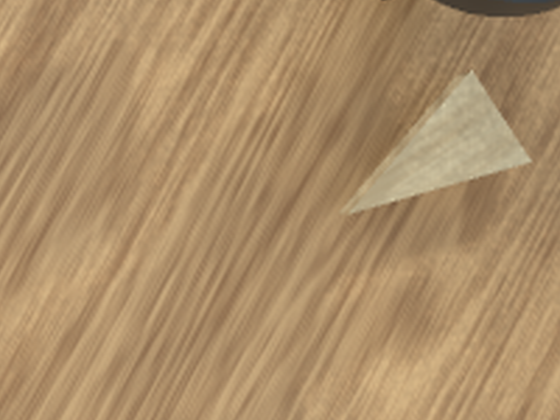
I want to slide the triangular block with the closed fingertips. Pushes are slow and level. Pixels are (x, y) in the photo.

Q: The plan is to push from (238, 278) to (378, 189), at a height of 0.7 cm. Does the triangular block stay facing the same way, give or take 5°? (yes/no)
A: yes
